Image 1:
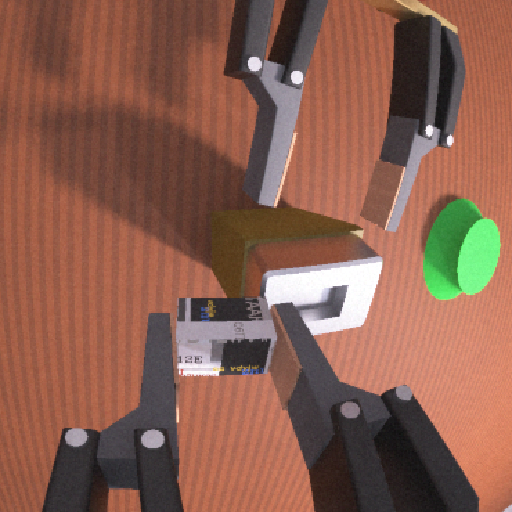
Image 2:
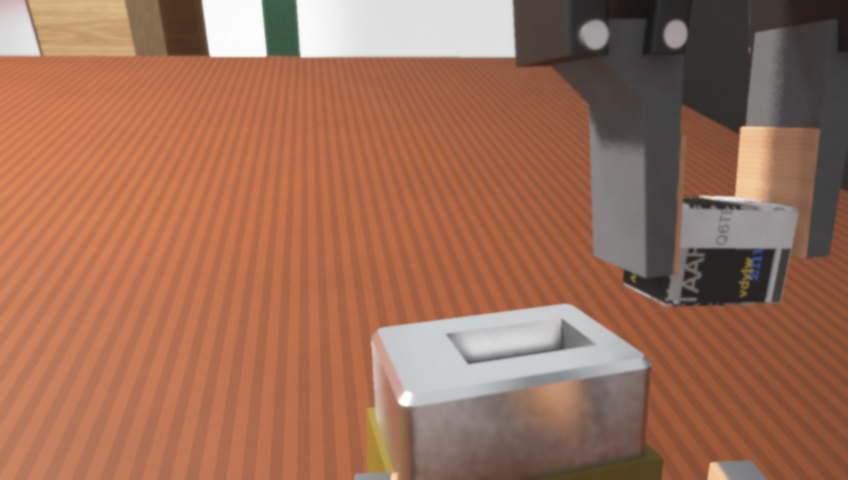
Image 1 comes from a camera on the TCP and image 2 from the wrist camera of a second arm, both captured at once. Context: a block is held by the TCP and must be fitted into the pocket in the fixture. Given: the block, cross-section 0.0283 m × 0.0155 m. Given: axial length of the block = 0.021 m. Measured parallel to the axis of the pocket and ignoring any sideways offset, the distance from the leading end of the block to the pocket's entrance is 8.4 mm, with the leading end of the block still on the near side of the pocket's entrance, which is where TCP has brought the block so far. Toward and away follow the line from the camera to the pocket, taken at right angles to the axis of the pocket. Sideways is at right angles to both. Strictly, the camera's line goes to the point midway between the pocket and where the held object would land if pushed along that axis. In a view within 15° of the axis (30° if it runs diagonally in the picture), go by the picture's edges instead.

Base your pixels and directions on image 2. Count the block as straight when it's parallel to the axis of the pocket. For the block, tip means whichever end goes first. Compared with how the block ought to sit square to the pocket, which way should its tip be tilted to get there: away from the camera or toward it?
Away from the camera
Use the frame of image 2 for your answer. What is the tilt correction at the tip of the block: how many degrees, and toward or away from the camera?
3.7° away from the camera
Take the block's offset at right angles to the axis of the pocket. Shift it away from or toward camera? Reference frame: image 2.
Toward
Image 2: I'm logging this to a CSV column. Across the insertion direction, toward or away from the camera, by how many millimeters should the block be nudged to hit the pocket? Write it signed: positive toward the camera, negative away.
13.7
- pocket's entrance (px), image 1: [312, 306]
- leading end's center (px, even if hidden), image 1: [220, 314]
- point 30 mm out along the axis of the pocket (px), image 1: [344, 359]
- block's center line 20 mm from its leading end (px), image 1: [224, 358]
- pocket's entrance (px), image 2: [518, 339]
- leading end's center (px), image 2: [698, 294]
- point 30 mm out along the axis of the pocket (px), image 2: [520, 204]
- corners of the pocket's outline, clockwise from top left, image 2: [445, 333], [561, 317], [597, 344], [468, 364]
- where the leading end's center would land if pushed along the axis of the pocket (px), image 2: [695, 330]
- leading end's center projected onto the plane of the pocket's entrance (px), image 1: [216, 299]
